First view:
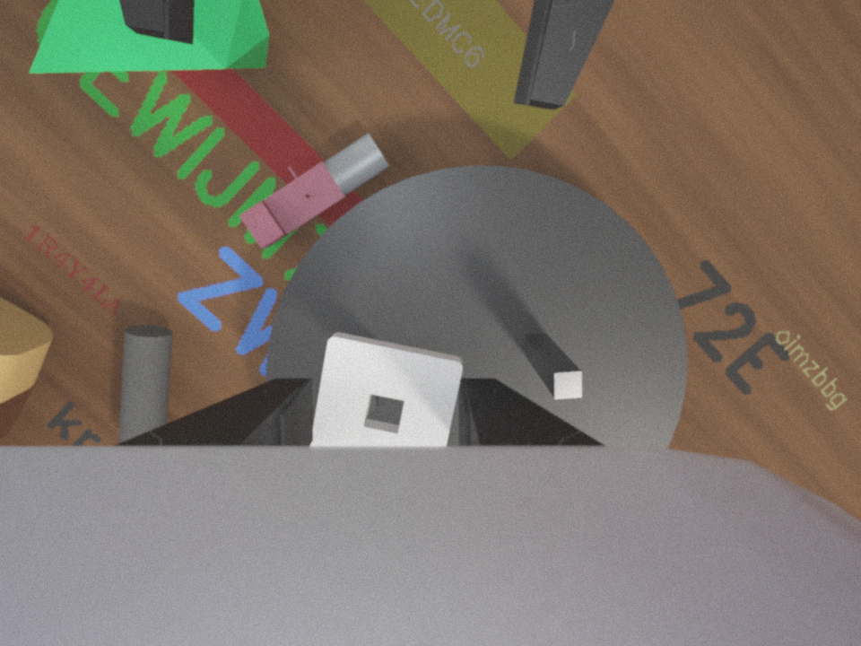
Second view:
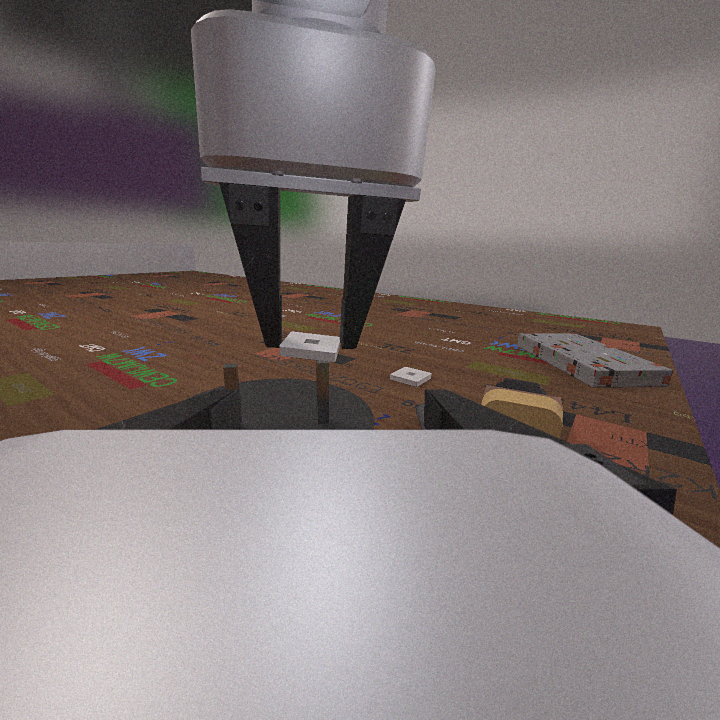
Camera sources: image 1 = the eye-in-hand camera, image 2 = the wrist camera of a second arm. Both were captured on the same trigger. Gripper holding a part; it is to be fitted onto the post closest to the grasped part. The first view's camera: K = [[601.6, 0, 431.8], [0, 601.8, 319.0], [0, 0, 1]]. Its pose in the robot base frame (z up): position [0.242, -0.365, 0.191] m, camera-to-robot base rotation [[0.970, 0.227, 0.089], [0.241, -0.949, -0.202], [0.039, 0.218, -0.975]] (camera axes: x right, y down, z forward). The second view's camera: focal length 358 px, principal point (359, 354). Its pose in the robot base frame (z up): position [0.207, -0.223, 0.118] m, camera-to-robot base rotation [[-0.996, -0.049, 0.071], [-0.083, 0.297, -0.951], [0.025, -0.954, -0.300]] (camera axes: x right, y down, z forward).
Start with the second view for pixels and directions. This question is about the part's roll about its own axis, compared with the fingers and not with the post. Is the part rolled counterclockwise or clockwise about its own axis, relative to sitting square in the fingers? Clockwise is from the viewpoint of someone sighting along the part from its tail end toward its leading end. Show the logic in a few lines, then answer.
Across its leading end, its midline runs from (285, 347) to (337, 353)
Square in the fingers, that would run from (284, 349) to (337, 351)
So it's rolled about 11° clockwise
Answer: clockwise

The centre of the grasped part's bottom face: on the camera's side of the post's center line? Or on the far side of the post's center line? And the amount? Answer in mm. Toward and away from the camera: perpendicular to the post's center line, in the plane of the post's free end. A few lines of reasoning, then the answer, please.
The second view: leading end at (311, 350), post at (322, 361)
The first view: leading end at (386, 406), post at (362, 399)
Let g be the gap along the axis, d the offset away from the second view's camera, and s the offset to the right in the second view
s ≈ -6.2 mm
In the second view it looks 6.2 mm out along the axis: 0.95 g + 0.32 d = 6.2
In the first view it looks 0.3 mm out along the axis: 0.35 g + 0.92 d + 0.17 s = 0.3
Solving: g = 6.9 mm, d = -1.2 mm
Answer: 1.2 mm to the camera's side

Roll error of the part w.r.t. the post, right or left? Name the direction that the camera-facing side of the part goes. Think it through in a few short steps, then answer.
Across its leading end, its midline runs from (285, 347) to (337, 353)
Matched to the post, that would run from (284, 349) to (337, 351)
So it's rolled about 15° left
Answer: left

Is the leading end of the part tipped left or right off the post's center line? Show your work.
Leading end at (311, 350)
10 mm back along its center line: (312, 333)
If it were straight, that would be at (311, 333)
The difference has a component of 1.4 px right
At about 1.8 px/mm, that's 1.4 / 1.8 = 0.8 mm
Its tail end leans asin(0.8 / 10) = 5° that way, so its leading end points left
Answer: left
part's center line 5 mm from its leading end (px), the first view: (384, 413)
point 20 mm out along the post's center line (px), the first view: (354, 432)
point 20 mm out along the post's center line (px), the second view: (322, 327)
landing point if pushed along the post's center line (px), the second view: (311, 362)
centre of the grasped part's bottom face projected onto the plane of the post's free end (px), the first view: (387, 396)
